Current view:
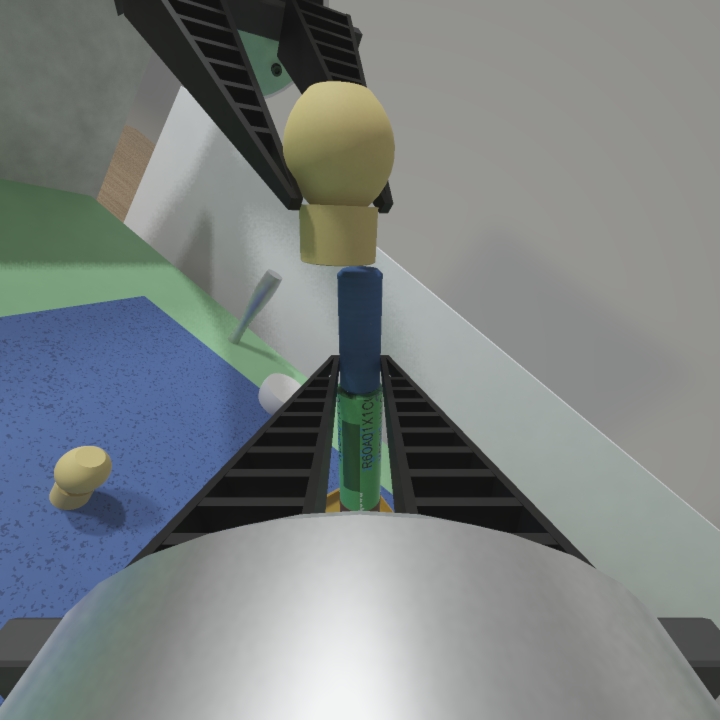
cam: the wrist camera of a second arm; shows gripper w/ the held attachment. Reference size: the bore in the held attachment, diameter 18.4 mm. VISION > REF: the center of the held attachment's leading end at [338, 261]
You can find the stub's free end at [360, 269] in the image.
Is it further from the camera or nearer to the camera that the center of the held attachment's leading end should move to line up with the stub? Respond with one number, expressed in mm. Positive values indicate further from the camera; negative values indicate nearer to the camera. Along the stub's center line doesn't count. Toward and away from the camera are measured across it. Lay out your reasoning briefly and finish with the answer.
Leading end at [338, 261], stub at [360, 269]
Gap along the axis ≈ 5.4 mm
Pushed straight on, it lands at [338, 277]
Its miss has a component of 8.6 px nearer to the camera
Scale that way ≈ 0.55 px/mm
Offset = 8.6 / 0.55 = 15.6 mm
Answer: 15.6
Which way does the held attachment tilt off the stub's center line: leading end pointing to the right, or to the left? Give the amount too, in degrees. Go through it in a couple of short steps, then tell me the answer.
Leading end at [338, 261]
30 mm back along its center line: [339, 154]
If it were straight, that would be at [335, 153]
The difference has a component of 3.8 px to the right
At about 3.48 px/mm, that's 3.8 / 3.48 = 1.1 mm
Its tail end leans asin(1.1 / 30) = 2° that way, so its leading end points to the left
Answer: left, 2°
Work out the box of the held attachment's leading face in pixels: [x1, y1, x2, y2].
[300, 256, 375, 266]
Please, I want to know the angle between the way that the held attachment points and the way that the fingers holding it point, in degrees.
49°
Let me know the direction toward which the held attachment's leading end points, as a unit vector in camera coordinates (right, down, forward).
[-0.04, 0.92, 0.39]
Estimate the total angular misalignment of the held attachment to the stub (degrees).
3°
